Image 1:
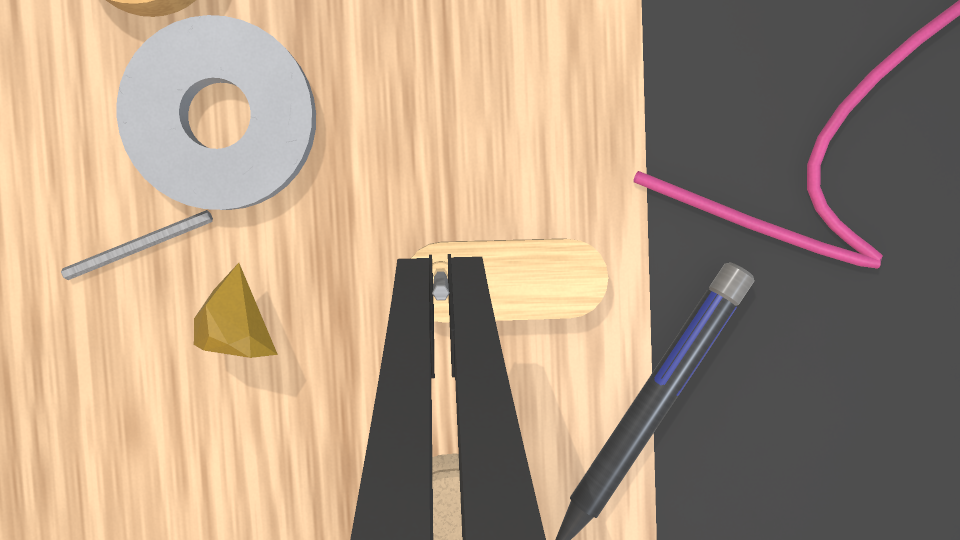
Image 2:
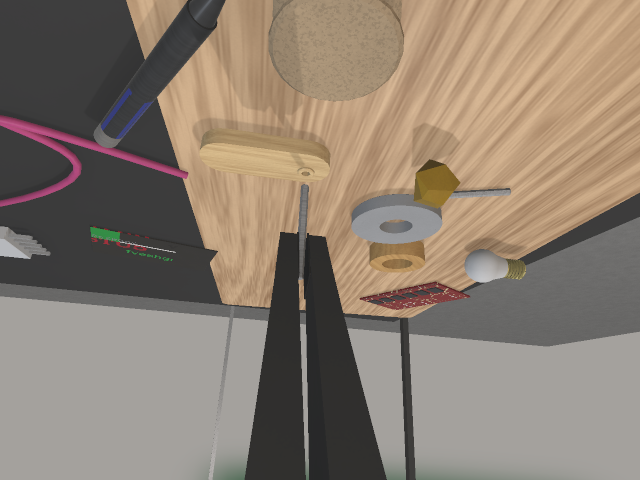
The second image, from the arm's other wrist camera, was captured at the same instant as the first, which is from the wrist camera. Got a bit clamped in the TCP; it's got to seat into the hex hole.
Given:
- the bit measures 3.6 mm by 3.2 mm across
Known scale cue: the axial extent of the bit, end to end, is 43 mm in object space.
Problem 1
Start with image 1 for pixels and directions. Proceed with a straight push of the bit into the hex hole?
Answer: Yes. It's lined up and straight, so guide it straight in.
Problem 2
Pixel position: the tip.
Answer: (440, 277)
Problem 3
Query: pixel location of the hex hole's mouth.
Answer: (440, 275)
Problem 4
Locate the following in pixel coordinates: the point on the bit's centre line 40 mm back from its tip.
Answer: (440, 291)
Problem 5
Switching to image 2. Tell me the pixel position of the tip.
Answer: (305, 185)
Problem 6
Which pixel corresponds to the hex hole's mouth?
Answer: (305, 173)
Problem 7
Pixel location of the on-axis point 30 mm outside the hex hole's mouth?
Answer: (301, 234)
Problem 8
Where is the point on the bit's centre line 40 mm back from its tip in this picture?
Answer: (299, 270)
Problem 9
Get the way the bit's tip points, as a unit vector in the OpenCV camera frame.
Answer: [0.04, -0.92, 0.39]
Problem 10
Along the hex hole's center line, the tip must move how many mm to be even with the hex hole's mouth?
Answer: 6.3 mm
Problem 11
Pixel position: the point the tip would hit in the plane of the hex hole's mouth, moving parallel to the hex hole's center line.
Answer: (305, 173)
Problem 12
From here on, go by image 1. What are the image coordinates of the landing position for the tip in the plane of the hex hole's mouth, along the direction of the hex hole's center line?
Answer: (440, 275)
